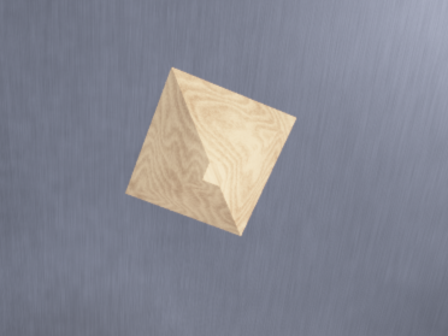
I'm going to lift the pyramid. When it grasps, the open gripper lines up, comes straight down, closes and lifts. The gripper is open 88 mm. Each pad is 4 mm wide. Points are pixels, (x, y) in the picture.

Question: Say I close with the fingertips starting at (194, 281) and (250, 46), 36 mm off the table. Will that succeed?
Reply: No.
